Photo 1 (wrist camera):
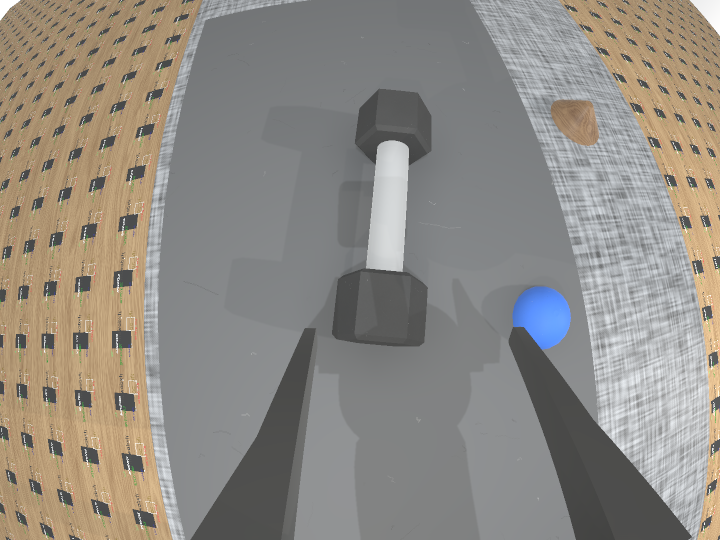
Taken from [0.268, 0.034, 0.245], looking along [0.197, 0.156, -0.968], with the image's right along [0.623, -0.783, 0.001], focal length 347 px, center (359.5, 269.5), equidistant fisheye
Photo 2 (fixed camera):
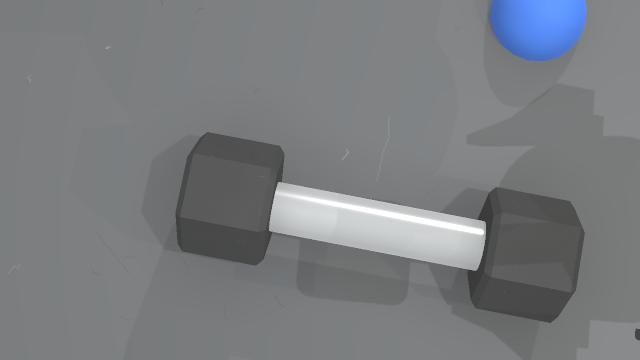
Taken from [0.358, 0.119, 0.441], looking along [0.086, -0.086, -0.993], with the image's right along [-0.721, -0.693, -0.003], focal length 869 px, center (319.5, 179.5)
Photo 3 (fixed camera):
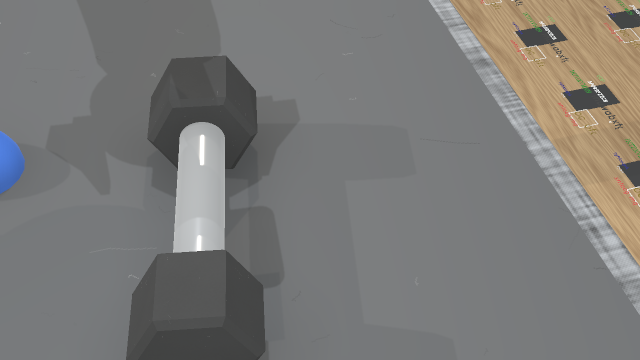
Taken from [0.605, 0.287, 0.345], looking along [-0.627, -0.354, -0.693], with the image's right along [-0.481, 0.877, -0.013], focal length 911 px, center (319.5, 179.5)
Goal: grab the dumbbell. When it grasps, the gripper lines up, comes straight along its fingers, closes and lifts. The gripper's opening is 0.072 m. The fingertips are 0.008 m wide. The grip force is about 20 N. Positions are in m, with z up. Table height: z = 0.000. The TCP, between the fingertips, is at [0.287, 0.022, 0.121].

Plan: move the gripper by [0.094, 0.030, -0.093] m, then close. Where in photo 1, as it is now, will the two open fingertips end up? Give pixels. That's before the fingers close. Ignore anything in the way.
[389, 207] and [489, 211]

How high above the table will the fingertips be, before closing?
0.029 m

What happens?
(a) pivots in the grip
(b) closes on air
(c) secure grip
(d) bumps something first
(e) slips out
d
